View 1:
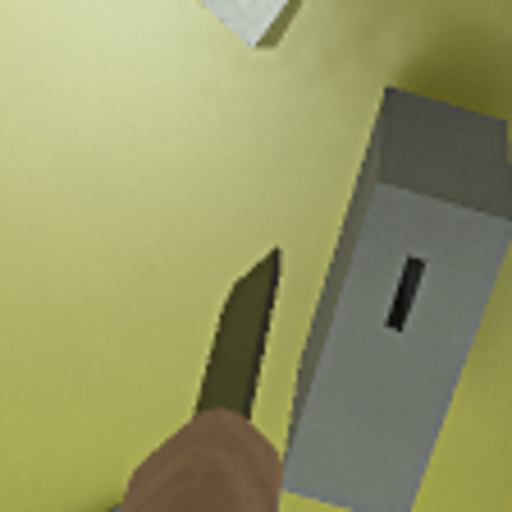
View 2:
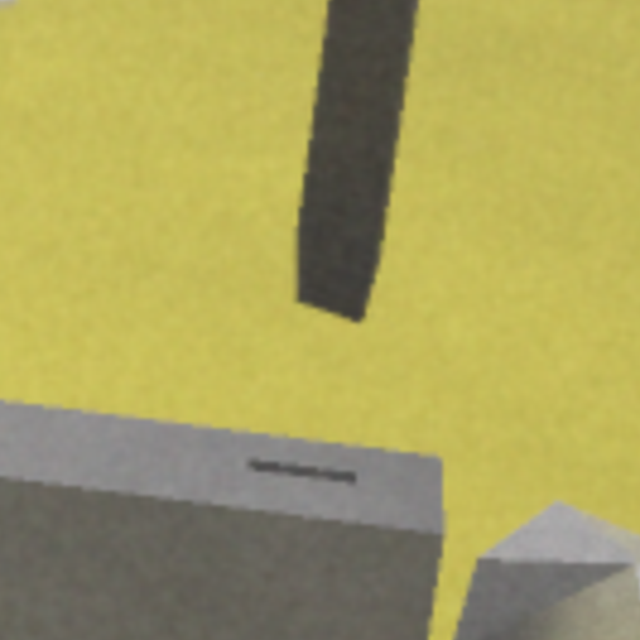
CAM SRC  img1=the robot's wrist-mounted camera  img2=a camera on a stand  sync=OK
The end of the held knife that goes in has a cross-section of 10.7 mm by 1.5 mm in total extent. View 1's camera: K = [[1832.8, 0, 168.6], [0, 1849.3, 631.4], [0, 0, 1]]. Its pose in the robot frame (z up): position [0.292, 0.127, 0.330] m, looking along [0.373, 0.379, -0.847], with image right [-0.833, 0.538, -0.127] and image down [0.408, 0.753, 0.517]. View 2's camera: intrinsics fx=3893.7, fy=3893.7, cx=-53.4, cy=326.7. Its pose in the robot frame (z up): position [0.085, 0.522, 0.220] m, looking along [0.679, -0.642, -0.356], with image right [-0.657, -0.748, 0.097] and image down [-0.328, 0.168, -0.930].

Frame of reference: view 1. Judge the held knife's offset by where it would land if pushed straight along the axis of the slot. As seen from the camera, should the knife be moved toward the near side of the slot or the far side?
far

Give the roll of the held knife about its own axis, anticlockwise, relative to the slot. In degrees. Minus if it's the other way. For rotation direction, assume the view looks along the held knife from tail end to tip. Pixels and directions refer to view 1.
-31.1

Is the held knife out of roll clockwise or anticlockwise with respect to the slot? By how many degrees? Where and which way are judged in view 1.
Clockwise, 31.1°

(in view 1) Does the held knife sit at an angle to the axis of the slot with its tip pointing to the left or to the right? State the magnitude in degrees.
Left, 0.1°
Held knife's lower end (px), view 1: (256,267)
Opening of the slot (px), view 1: (405,294)
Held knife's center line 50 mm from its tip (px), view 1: (223,404)
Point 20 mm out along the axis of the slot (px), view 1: (403,343)
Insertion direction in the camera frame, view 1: [0.13, -0.52, 0.85]
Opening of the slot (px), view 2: (301,471)
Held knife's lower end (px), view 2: (328,311)
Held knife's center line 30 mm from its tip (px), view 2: (364,65)
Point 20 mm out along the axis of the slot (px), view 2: (325,303)
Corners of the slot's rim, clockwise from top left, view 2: (247,459), (356,473), (356,483), (246,469)
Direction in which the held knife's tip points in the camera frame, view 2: [-0.10, 0.93, 0.36]
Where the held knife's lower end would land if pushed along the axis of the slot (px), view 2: (317,395)
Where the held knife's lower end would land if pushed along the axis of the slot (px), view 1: (262,243)

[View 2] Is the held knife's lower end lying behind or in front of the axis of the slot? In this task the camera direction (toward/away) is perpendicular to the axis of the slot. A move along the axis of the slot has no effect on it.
Behind
